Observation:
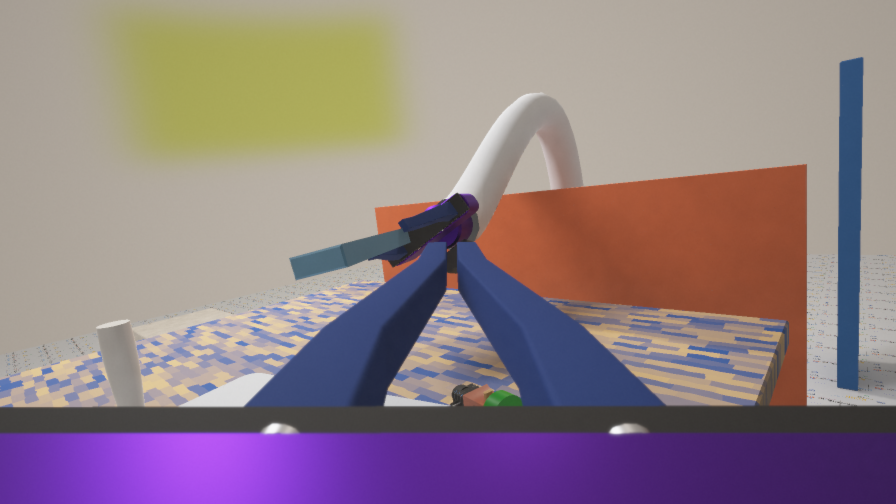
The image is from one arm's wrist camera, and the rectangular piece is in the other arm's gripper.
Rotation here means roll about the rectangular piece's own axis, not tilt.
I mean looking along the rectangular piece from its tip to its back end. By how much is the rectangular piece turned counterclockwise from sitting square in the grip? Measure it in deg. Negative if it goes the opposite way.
-22
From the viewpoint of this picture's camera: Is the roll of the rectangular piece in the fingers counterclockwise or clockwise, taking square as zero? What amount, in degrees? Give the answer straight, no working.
clockwise, 22 degrees
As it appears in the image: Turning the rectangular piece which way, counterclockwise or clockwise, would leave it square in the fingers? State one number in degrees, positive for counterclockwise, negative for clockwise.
+22
